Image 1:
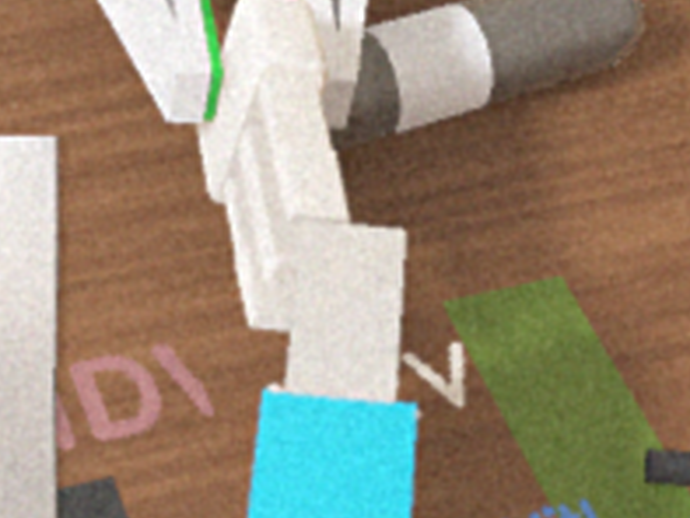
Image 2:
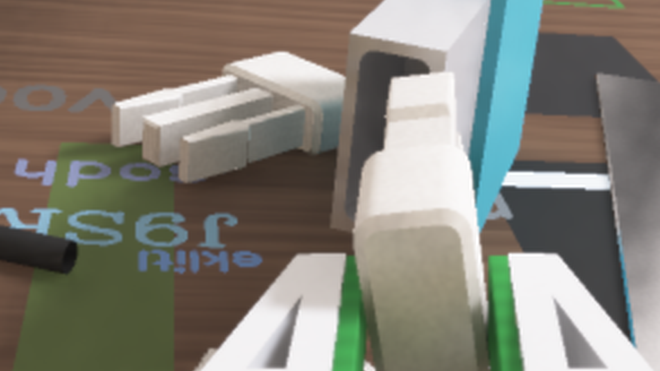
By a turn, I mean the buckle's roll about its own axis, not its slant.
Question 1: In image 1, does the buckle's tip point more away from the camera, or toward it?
toward

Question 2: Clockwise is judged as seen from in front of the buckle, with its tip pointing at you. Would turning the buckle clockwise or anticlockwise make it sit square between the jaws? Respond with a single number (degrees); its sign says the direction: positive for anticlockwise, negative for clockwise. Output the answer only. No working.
+7.1

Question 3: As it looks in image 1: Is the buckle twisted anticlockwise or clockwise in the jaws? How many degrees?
7.1° clockwise
